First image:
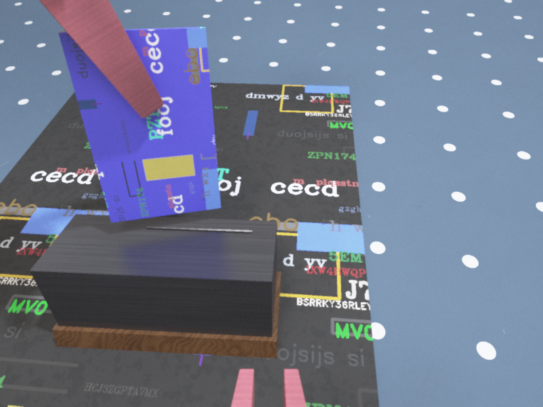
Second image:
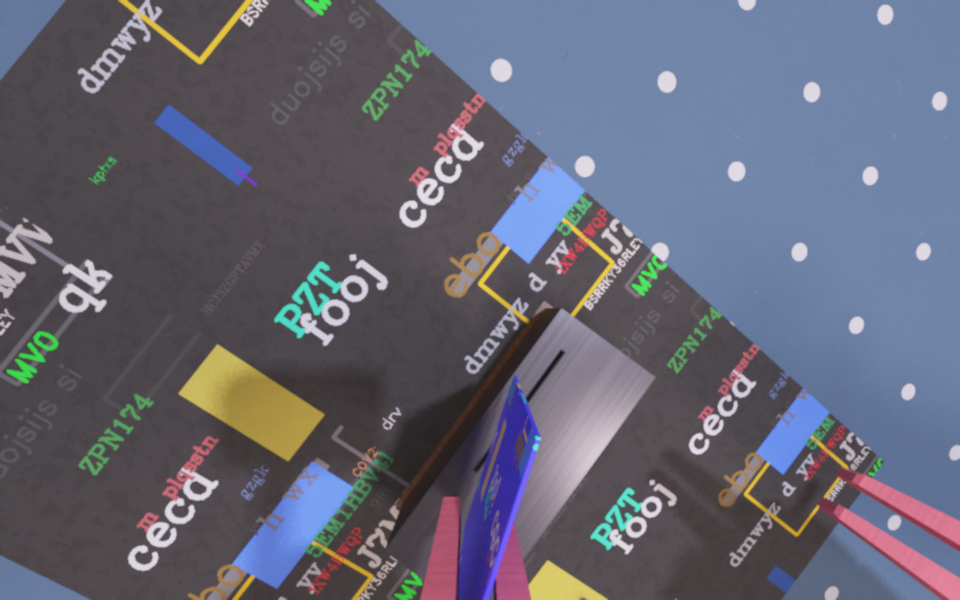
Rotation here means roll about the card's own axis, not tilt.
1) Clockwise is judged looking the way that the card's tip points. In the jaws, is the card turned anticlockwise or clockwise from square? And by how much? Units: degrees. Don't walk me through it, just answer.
18° clockwise

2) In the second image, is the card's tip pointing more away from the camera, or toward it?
away

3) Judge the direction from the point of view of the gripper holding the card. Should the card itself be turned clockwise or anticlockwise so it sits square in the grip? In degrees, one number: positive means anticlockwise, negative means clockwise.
+18
